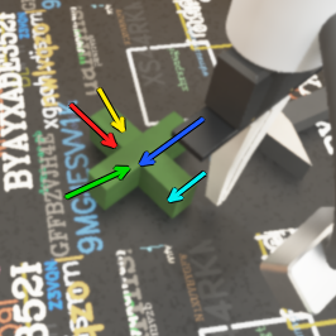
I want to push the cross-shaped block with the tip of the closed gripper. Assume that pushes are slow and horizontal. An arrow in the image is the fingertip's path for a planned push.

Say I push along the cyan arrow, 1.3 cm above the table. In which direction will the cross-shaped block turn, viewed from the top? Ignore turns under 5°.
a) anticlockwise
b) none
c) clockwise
c
